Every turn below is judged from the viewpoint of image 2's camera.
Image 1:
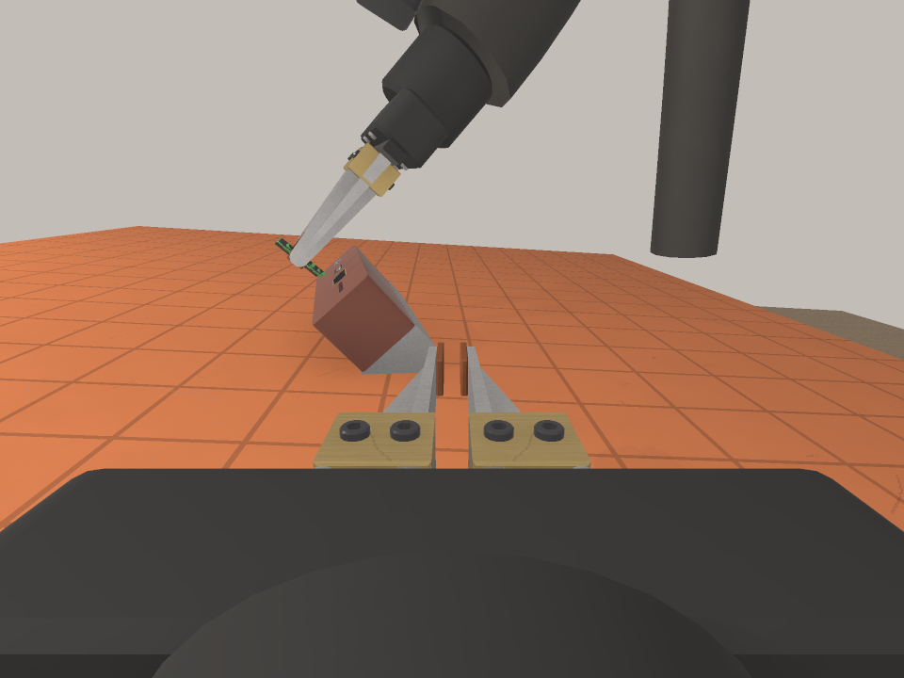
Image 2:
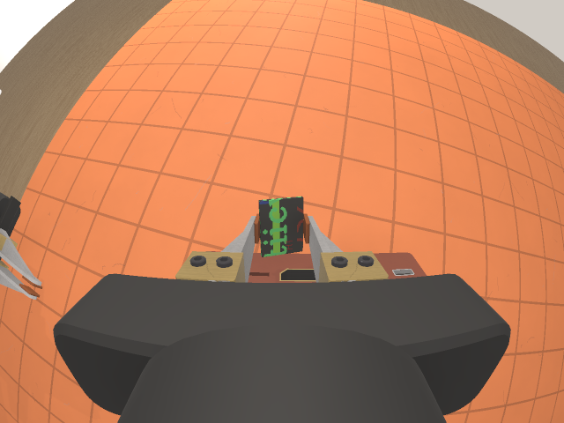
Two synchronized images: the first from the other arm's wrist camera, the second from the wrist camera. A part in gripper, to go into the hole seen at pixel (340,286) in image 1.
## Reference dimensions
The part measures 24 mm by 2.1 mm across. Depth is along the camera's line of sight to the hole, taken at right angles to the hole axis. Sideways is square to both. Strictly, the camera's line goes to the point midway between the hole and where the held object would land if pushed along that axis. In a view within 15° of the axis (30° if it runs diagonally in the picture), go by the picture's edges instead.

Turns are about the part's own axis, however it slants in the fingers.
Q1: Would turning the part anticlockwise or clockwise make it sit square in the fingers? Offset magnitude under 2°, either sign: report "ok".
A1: clockwise

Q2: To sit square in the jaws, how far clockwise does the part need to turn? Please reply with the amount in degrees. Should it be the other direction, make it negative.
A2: 17
